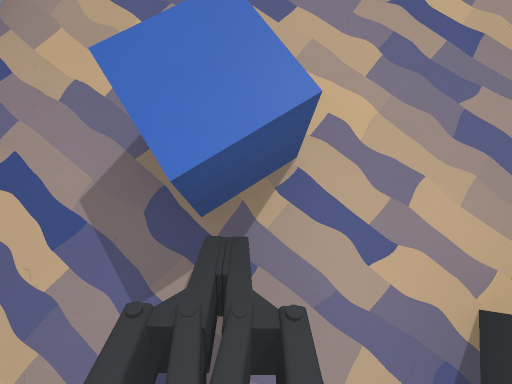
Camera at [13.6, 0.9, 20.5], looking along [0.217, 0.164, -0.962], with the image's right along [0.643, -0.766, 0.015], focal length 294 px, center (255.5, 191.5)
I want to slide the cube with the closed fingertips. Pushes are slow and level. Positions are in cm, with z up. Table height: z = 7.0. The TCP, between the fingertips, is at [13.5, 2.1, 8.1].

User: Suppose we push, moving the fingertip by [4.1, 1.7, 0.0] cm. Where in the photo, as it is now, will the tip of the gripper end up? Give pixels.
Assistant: [260, 161]

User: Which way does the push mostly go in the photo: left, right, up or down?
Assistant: up

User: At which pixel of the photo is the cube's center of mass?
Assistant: [213, 113]

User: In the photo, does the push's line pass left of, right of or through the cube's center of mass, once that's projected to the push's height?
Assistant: Right of it

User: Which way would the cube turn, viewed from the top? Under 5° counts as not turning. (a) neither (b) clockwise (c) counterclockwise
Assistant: c

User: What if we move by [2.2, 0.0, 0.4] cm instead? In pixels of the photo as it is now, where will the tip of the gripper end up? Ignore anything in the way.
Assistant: [261, 216]

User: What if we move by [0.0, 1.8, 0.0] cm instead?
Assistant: [196, 230]
